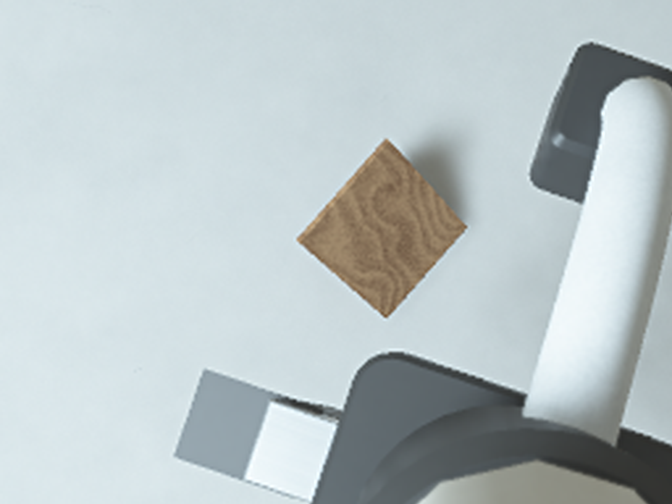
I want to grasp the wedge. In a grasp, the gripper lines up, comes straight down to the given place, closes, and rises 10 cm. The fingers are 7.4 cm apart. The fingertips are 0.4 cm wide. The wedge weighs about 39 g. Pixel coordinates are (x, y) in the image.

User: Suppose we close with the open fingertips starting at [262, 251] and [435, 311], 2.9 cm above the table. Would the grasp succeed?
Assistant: No.
